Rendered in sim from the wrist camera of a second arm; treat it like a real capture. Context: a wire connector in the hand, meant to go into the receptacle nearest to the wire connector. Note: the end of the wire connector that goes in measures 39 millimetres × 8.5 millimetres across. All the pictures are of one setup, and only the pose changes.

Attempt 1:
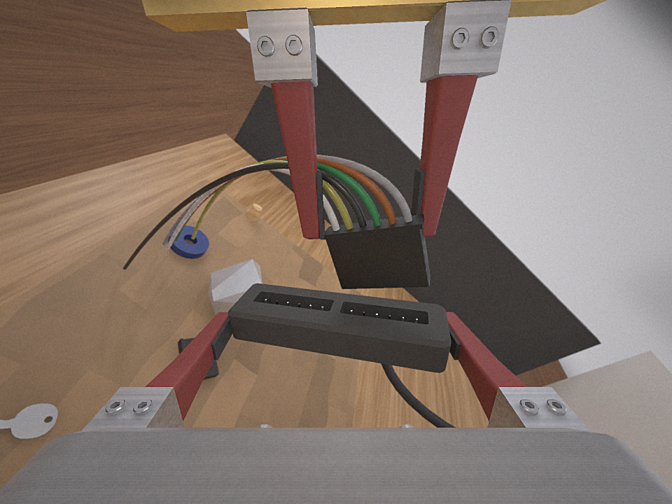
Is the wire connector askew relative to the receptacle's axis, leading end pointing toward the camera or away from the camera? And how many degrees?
Away, 3°
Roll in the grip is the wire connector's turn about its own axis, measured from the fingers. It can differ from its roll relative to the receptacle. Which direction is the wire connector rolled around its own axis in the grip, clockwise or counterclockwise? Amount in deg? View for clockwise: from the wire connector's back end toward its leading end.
Clockwise, 18°
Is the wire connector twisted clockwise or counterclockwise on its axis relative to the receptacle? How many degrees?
Clockwise, 6°

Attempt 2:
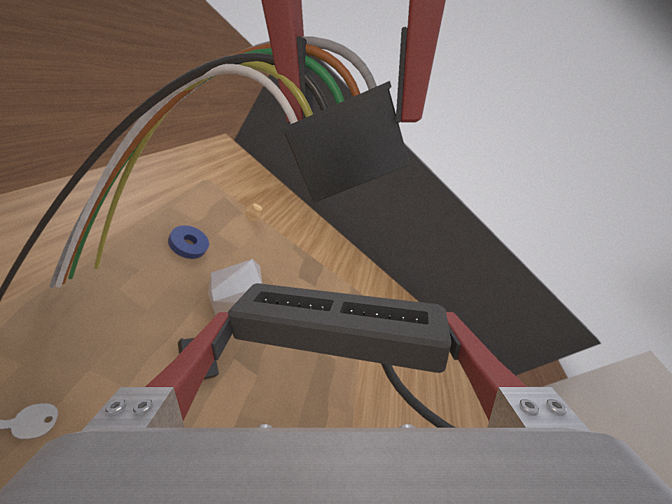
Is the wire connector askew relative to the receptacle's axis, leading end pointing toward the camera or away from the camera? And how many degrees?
Toward, 2°
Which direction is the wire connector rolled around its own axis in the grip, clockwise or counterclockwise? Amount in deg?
Counterclockwise, 14°
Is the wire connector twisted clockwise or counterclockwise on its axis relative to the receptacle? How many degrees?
Counterclockwise, 14°

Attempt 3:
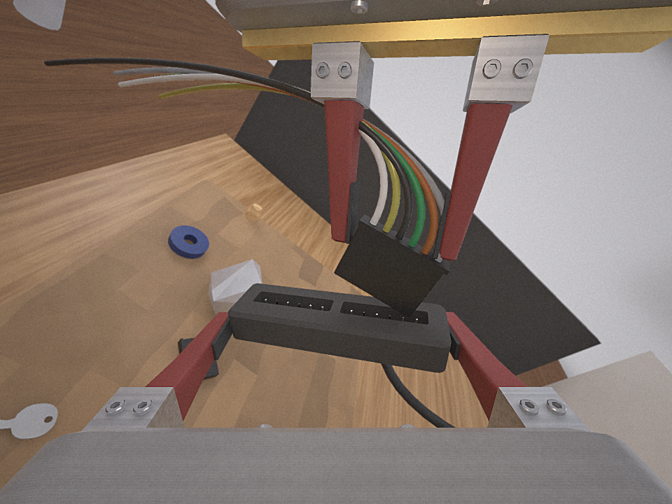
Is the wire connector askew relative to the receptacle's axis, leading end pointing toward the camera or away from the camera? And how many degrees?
Away, 1°
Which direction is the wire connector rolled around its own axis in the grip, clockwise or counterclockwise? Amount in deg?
Counterclockwise, 1°
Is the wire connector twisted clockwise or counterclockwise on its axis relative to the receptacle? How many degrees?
Clockwise, 5°

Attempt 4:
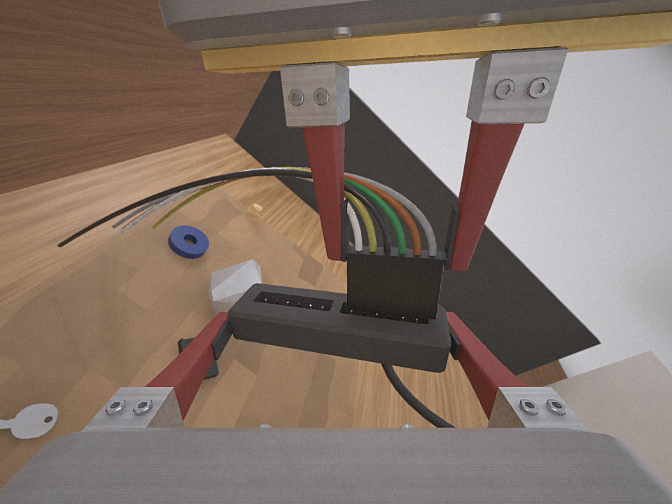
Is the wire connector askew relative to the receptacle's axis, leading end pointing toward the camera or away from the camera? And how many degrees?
Toward, 3°
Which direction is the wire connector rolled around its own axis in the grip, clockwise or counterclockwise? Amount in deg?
0°
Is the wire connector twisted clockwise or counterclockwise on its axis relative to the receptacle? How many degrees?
Counterclockwise, 1°
